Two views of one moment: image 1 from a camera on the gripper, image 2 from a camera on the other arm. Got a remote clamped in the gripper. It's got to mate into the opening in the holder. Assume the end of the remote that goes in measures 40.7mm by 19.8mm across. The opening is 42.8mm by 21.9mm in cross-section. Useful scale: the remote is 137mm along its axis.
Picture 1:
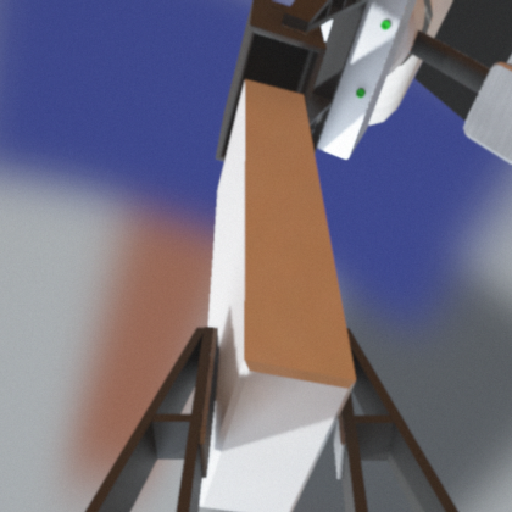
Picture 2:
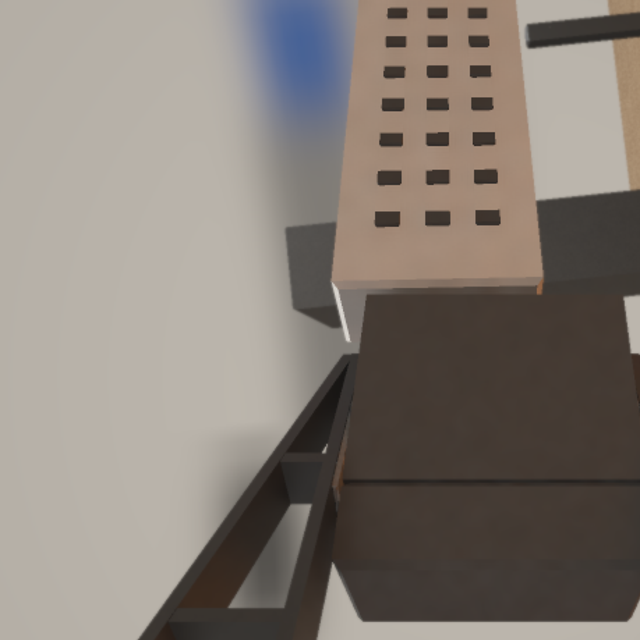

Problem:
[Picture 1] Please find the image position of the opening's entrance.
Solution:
(268, 106)
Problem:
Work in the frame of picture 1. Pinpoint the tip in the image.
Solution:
(258, 143)
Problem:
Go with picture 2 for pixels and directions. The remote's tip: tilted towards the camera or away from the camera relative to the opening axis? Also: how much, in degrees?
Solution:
3 degrees away
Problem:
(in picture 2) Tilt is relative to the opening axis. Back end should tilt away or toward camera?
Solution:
away
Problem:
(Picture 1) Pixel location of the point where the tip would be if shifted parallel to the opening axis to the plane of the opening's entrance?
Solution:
(259, 137)
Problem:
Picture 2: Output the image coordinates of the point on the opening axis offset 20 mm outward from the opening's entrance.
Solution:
(494, 263)
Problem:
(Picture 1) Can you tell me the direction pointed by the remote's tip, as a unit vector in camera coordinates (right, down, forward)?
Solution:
[-0.03, -0.64, 0.77]
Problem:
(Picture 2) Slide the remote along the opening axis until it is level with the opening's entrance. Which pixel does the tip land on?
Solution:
(438, 337)
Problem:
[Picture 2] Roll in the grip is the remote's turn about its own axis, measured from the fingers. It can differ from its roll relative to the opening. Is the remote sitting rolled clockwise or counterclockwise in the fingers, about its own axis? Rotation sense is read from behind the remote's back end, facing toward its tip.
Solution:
Clockwise
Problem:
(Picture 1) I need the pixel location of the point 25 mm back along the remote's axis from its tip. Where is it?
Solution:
(259, 176)
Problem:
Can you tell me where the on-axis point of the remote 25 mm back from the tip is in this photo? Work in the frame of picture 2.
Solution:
(439, 224)
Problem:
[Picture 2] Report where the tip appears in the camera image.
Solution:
(440, 315)
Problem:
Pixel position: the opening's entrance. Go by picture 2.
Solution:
(494, 337)
